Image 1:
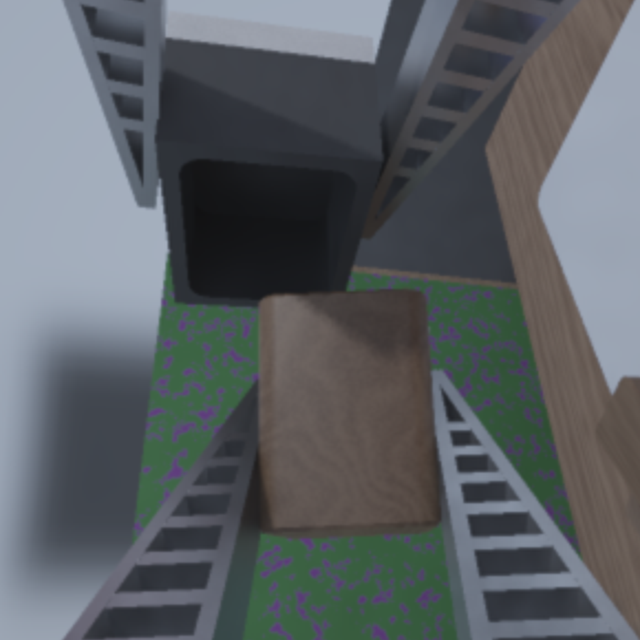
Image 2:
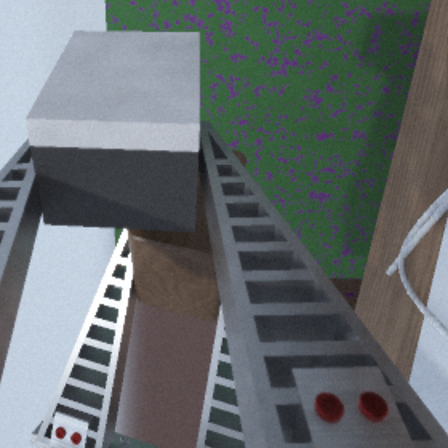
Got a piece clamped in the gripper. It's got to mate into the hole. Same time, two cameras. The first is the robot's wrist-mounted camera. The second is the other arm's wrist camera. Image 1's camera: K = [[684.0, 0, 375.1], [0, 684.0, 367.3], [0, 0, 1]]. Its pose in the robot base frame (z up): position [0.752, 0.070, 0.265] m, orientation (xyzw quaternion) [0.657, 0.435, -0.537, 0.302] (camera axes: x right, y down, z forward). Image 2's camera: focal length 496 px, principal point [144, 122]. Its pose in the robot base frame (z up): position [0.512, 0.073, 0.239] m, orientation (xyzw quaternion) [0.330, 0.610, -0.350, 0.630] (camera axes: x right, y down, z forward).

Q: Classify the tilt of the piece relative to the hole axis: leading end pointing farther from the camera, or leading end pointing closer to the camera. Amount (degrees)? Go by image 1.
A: 11 degrees closer
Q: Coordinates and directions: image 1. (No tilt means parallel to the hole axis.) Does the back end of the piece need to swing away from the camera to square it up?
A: No
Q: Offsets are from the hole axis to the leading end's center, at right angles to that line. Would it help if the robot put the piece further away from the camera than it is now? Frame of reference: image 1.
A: No
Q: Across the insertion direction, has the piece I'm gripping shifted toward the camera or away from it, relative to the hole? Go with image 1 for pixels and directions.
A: It has shifted away from the camera.
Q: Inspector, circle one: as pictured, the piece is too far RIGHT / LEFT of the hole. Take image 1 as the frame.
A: Right
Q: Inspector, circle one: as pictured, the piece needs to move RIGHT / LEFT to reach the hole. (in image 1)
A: Left
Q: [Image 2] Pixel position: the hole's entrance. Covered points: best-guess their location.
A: [130, 166]
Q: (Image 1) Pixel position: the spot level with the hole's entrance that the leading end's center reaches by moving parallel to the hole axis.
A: [345, 269]
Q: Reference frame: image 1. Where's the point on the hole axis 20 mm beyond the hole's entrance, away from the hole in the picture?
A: [264, 303]
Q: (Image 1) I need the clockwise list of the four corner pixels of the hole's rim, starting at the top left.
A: [177, 156], [360, 172], [328, 303], [189, 296]
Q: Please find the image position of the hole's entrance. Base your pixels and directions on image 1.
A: [264, 242]
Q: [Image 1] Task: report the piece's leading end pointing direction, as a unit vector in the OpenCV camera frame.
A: [-0.04, -0.96, 0.27]
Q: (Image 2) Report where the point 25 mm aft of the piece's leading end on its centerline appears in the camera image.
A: [189, 223]
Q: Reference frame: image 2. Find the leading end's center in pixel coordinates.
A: [189, 190]
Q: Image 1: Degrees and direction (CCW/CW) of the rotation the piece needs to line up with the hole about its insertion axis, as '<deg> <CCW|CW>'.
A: 13 CW
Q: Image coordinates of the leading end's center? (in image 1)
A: [348, 329]
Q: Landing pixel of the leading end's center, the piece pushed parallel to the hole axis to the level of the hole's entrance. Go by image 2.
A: [191, 152]
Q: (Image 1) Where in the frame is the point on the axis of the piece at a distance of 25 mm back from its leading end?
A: [351, 414]
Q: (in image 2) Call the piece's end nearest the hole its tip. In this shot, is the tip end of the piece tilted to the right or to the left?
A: It's tilted to the left.
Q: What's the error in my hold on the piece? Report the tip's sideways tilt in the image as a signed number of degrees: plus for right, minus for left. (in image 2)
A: -2°
